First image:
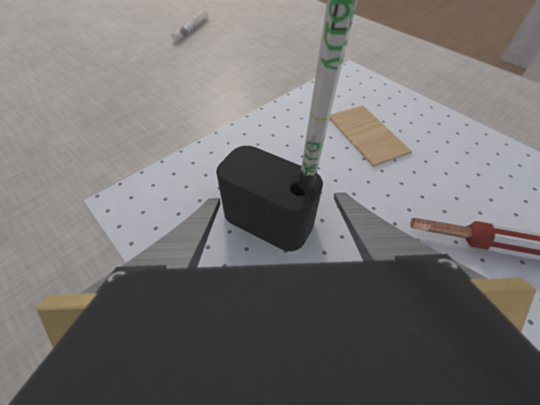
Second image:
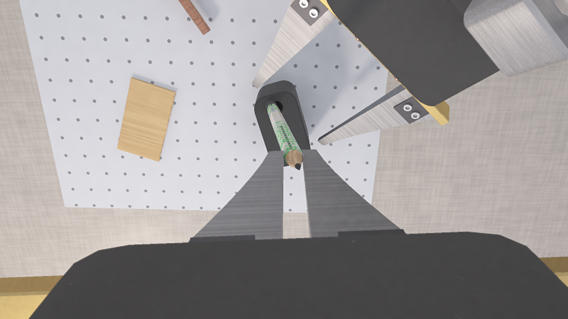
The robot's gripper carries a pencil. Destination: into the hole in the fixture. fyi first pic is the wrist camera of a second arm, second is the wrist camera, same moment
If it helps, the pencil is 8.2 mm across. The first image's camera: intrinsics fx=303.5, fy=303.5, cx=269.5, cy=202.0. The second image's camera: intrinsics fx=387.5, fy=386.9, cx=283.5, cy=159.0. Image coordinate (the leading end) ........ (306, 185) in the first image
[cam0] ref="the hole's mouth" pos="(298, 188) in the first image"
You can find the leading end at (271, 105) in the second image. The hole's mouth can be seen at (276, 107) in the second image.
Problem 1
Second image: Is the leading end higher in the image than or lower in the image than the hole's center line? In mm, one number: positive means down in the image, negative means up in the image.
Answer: -1.4
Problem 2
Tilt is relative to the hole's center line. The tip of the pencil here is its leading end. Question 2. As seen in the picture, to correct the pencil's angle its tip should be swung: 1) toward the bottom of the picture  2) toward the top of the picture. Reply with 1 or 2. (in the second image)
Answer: 2
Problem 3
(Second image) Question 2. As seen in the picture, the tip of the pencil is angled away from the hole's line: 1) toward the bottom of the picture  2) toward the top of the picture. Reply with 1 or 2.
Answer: 1
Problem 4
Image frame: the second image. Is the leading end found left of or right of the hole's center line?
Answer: left
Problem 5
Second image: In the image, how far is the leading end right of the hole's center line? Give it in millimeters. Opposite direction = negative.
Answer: -4.1
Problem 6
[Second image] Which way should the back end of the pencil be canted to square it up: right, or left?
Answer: It should be canted left.
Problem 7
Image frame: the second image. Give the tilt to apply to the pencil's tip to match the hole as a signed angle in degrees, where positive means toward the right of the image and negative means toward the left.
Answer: +6°
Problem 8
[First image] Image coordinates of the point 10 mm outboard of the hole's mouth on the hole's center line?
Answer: (300, 176)
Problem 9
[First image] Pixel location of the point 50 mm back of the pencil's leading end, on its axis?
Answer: (319, 118)
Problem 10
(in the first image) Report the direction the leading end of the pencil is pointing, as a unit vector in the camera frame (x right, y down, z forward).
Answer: [0.00, 0.49, 0.87]
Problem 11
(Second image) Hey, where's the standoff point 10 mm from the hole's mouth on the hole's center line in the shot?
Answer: (276, 111)
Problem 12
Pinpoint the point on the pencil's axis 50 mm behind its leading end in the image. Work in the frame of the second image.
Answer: (276, 118)
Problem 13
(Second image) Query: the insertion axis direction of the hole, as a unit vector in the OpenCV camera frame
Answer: [0.00, -0.39, 0.92]
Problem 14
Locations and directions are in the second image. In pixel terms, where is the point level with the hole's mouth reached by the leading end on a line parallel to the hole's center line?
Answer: (271, 105)
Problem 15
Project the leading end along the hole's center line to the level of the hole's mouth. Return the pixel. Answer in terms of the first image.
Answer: (305, 186)
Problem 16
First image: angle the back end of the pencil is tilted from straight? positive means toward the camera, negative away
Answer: +8°
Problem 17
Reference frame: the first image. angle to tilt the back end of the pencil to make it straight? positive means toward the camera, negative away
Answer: -8°
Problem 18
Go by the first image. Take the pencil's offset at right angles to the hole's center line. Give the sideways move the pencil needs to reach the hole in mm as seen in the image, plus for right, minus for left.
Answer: -3.5 mm
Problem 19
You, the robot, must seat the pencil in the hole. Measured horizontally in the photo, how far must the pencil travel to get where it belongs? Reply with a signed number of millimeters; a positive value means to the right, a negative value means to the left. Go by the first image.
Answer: -3.5 mm
